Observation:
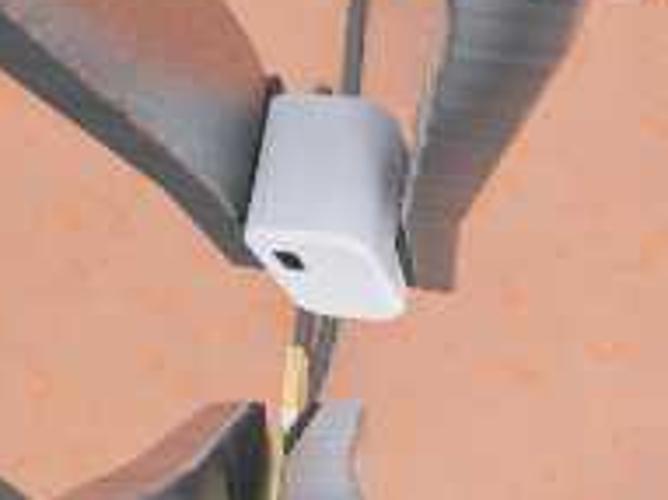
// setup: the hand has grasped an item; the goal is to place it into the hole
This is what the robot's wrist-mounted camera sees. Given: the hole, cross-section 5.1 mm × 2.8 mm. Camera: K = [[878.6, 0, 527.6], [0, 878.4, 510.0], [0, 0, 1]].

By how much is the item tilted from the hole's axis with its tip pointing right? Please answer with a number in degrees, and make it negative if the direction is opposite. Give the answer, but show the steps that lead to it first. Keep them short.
Tip at [297, 353]
10 mm back along its center line: [293, 422]
If it were straight, that would be at [285, 424]
The difference has a component of 7.4 px right
At about 7.79 px/mm, that's 7.4 / 7.79 = 0.9 mm
Its rear end leans asin(0.9 / 10) = 5° that way, so its tip points left
Answer: -5
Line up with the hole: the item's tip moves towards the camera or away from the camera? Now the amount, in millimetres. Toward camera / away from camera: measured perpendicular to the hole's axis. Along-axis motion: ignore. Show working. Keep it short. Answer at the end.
Tip at [297, 353], hole at [289, 261]
Gap along the axis ≈ 11.1 mm
Pushed straight in, it lands at [311, 277]
Its miss has a component of 10.6 px away from the camera
Scale that way ≈ 2.83 px/mm
Offset = 10.6 / 2.83 = 3.7 mm
Answer: towards, 3.7 mm
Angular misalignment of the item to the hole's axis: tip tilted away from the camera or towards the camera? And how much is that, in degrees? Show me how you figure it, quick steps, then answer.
If it were straight, the item would be seen about 73° from end-on
It's seen about 66° from end-on
Its rear end leans 73 - 66 = 7° towards the camera, so its tip points away from the camera
Answer: away, 7°
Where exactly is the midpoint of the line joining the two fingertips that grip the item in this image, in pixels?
[295, 480]
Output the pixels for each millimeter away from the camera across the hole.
2.9
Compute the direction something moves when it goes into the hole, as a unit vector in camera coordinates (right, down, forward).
[0.13, -0.98, 0.16]
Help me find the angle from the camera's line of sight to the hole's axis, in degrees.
68°
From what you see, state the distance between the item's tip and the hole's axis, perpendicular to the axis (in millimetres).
4.9 mm
